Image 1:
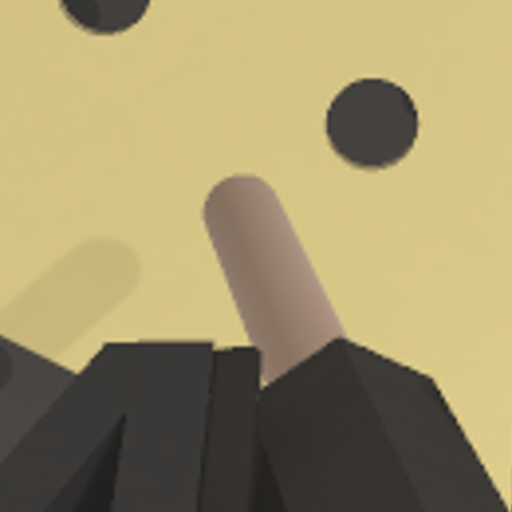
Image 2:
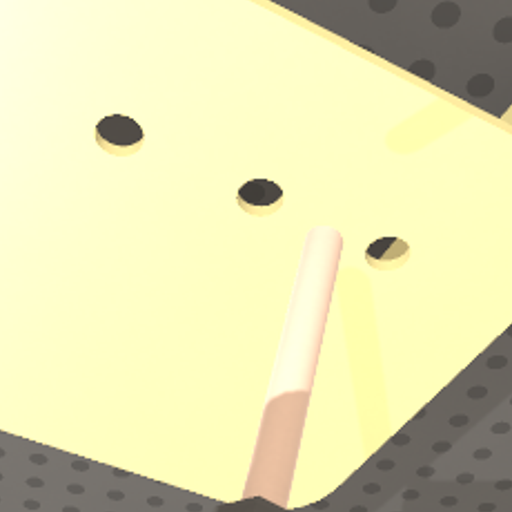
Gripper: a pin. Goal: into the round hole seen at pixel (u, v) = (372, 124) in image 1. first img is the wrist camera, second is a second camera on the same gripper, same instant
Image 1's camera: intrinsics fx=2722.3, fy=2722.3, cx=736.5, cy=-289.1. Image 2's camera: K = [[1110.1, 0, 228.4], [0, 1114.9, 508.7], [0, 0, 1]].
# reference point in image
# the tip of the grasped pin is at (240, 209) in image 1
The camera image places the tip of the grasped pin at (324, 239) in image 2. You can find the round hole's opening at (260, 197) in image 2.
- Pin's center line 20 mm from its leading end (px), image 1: (282, 304)
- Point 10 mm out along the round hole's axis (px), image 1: (369, 151)
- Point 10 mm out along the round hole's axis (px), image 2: (258, 255)
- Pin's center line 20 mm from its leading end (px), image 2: (296, 362)
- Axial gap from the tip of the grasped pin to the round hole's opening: 0.0106 m
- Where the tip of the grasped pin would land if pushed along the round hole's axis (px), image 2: (323, 177)
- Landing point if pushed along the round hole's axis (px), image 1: (251, 177)
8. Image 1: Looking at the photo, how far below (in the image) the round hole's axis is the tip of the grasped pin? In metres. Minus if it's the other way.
0.0032
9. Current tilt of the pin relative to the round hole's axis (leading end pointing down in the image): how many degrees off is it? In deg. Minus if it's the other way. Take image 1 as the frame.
-3
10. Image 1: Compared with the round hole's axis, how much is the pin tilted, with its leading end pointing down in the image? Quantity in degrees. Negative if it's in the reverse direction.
-3
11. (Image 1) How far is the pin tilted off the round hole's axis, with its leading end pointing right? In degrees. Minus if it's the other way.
-10
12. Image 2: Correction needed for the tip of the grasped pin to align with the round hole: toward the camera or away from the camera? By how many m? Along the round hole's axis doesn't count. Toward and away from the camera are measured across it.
0.0029 m away
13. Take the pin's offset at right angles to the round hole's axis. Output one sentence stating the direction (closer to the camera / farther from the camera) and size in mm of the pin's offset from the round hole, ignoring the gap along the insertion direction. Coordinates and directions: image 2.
The pin is 2.9 mm closer to the camera.
